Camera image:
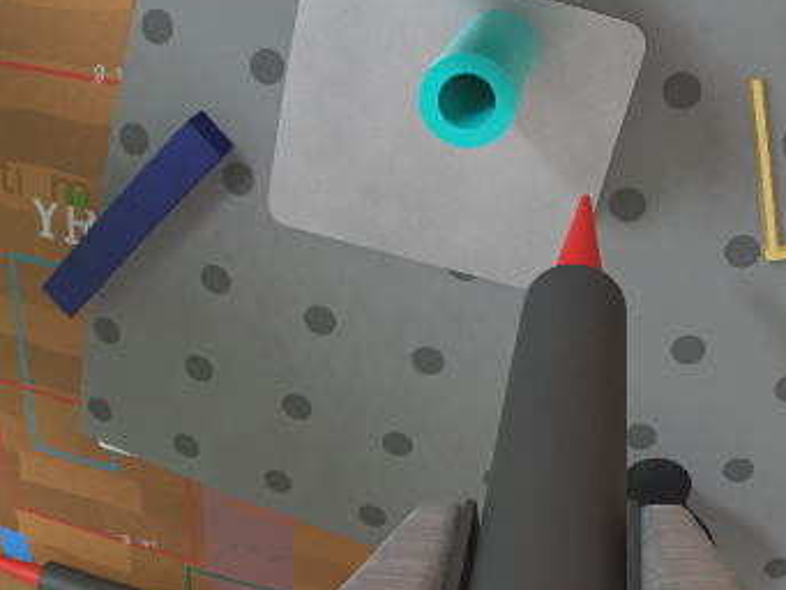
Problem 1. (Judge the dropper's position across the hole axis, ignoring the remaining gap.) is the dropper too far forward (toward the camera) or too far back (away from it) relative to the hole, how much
too far back, 10.0 mm
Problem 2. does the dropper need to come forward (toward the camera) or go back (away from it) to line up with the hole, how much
forward, 10.0 mm
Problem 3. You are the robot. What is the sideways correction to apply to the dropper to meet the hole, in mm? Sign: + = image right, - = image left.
-29.0 mm
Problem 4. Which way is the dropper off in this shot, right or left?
It's off to the right.
